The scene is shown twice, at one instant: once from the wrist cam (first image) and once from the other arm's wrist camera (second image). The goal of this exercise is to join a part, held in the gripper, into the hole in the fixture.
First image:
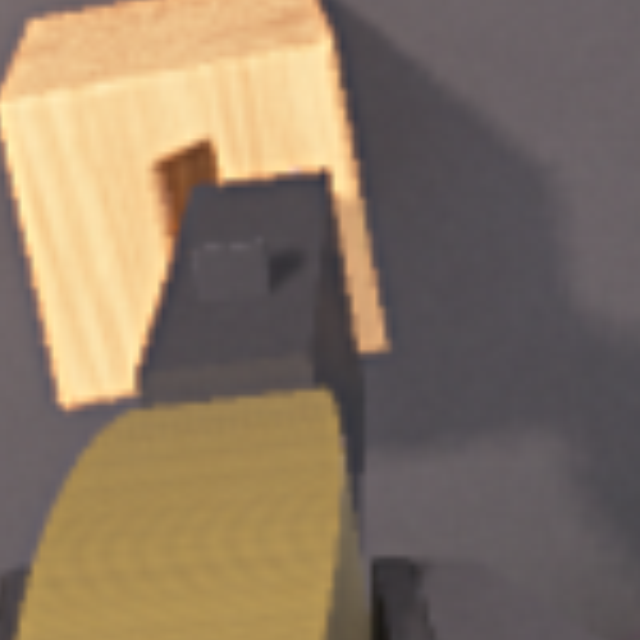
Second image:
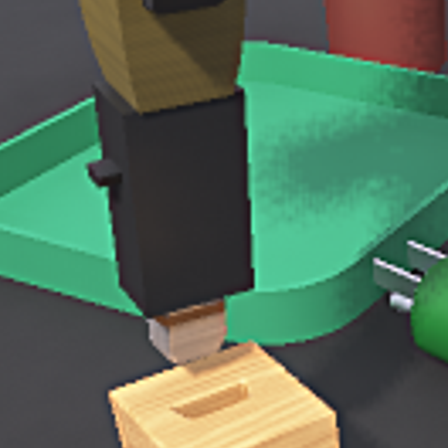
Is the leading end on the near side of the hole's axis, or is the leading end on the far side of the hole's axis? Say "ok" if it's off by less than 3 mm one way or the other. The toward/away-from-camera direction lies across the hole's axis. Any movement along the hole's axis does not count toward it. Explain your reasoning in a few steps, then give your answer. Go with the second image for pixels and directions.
The second image: leading end at (193, 353), hole at (214, 399)
The first image: leading end at (289, 231), hole at (197, 221)
Let g be the gap along the axis, d the offset away from the second image's camera, and s the offset to the right in the second image
s ≈ -2.2 mm
In the second image it looks 9.2 mm out along the axis: 0.84 g + 0.54 d = 9.2
In the first image it looks 8.5 mm across the axis (right is positive): 0.98 d - 0.2 s = 8.5
Solving: g = 5.7 mm, d = 8.2 mm
Answer: Far side

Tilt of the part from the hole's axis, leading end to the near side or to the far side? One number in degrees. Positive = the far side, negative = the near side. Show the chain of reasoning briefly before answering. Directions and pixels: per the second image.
Leading end at (193, 353)
50 mm back along its center line: (170, 99)
If it were straight, that would be at (140, 89)
The difference has a component of 10.8 px to the near side
At about 2.3 px/mm, that's 10.8 / 2.3 = 4.7 mm
Its tail end leans asin(4.7 / 50) = 5° that way, so its leading end points to the far side
Answer: 5

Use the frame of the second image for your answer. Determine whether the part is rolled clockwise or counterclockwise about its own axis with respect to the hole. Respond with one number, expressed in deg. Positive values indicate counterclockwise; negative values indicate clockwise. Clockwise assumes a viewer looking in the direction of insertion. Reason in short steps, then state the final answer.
Across its leading end, its midline runs from (169, 360) to (217, 346)
Matched to the hole, that would run from (169, 361) to (217, 345)
So it's rolled about 1° clockwise
Answer: -1

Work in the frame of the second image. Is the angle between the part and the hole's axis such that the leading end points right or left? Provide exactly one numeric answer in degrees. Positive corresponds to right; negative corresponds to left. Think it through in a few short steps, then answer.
Leading end at (193, 353)
50 mm back along its center line: (170, 99)
If it were straight, that would be at (140, 89)
The difference has a component of 27.1 px right
At about 6.28 px/mm, that's 27.1 / 6.28 = 4.3 mm
Its tail end leans asin(4.3 / 50) = 5° that way, so its leading end points left
Answer: -5
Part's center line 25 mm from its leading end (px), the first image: (272, 341)
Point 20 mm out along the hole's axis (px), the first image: (198, 288)
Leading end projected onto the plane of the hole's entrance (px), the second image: (198, 378)
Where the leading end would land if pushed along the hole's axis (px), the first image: (286, 214)
